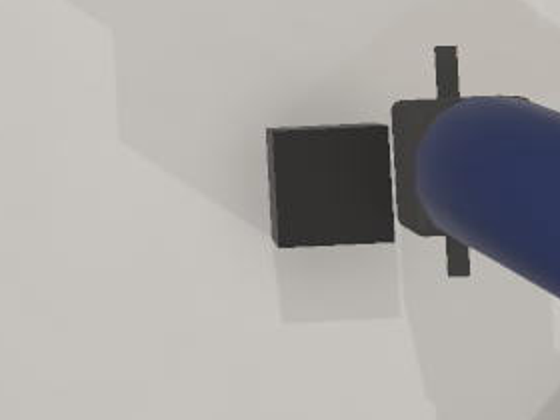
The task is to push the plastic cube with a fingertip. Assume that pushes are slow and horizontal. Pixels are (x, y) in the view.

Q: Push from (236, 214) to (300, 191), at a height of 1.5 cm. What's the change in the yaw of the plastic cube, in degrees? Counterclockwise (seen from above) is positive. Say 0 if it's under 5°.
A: 0
